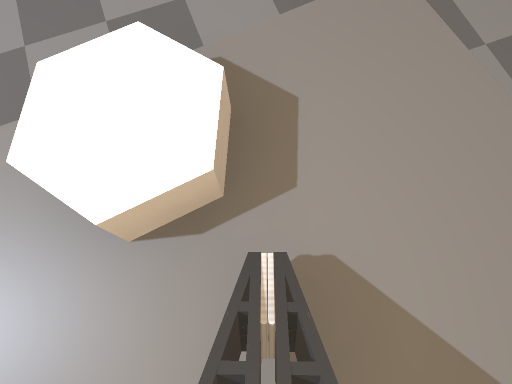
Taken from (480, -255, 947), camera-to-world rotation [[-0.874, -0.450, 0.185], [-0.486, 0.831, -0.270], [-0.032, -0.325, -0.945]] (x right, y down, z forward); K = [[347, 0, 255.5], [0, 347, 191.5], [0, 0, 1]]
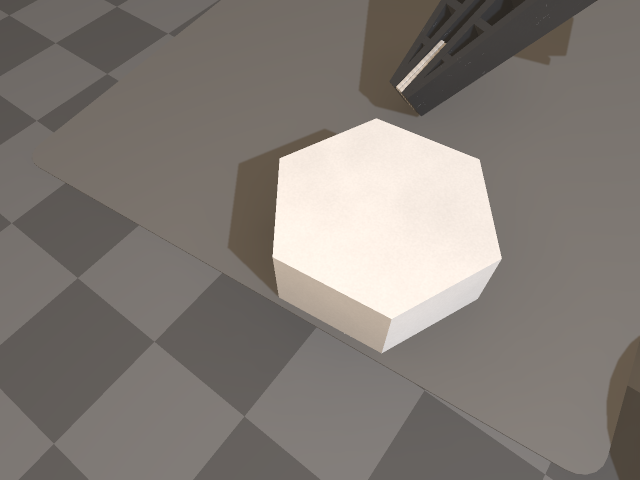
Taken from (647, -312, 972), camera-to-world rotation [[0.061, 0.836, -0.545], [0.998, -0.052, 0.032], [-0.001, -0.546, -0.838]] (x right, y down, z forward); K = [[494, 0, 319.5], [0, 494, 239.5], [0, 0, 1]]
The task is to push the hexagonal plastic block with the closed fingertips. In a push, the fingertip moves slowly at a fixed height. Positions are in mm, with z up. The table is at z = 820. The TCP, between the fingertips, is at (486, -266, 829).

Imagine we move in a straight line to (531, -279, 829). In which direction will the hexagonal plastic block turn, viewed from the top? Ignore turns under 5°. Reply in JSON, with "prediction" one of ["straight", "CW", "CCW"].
{"prediction": "straight"}
